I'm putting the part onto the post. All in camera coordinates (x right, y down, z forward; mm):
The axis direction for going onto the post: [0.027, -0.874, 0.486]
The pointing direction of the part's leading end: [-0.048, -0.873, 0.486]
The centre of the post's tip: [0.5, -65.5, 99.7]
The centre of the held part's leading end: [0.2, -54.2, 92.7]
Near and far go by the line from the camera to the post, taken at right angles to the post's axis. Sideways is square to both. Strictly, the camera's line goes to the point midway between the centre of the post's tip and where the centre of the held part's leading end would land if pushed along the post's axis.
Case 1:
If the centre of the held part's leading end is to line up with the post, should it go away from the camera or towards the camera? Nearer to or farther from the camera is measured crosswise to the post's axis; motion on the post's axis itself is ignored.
Away

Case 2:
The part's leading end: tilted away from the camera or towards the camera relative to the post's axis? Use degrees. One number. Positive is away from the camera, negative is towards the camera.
0

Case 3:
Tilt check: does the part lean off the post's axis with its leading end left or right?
Left
